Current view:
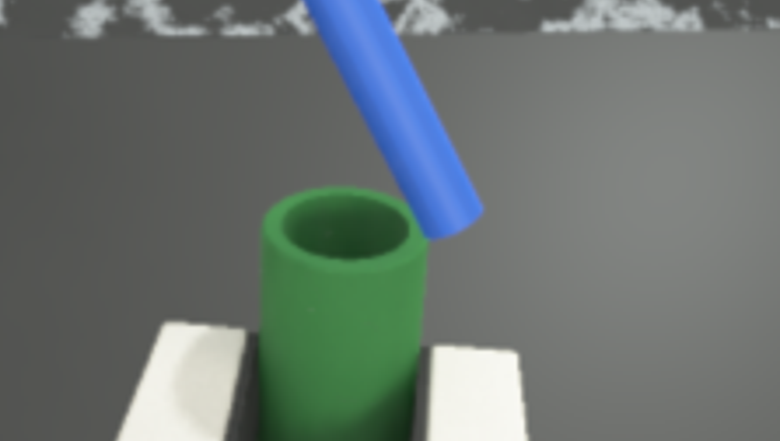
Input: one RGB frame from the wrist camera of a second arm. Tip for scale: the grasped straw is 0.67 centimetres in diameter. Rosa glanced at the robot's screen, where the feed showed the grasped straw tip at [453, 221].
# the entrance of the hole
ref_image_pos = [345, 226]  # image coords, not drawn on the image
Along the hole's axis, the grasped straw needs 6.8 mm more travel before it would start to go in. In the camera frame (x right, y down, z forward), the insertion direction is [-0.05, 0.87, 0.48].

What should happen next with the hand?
Swing the grasped straw's rear end 30 degrees right and 8 degrees closer to the camera, pivoting on its tip. Move the grasped straw 12 mm left and 9 mm farther from the camera. Then push it straight in.
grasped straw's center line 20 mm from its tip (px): [367, 52]
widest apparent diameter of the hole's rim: 129 px
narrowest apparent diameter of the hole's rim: 65 px
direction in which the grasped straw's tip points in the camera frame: [0.44, 0.84, 0.30]
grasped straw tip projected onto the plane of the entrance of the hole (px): [447, 276]
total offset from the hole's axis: 15 mm
